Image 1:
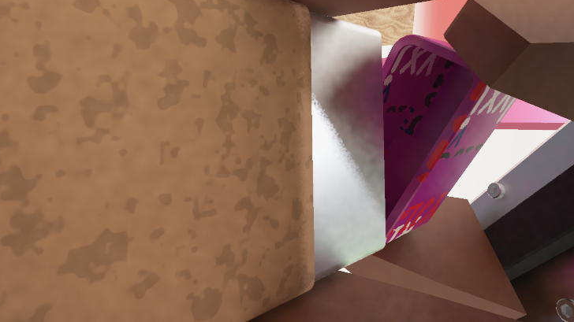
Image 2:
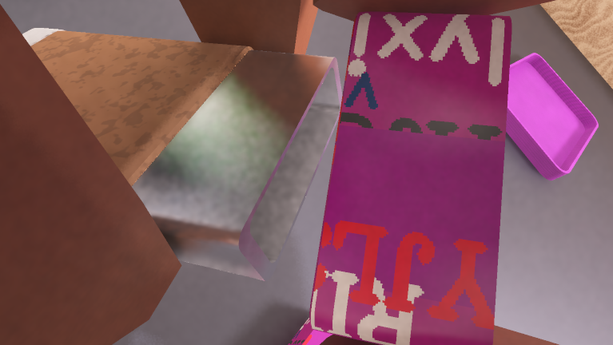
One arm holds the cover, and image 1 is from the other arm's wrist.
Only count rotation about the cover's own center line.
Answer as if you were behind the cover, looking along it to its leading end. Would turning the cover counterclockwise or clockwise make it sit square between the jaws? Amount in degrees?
counterclockwise, 10 degrees

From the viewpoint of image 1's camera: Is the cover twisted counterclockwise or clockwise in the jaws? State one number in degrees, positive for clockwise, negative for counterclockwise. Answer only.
-10

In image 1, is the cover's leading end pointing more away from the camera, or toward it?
toward

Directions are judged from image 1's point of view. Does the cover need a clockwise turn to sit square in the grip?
yes
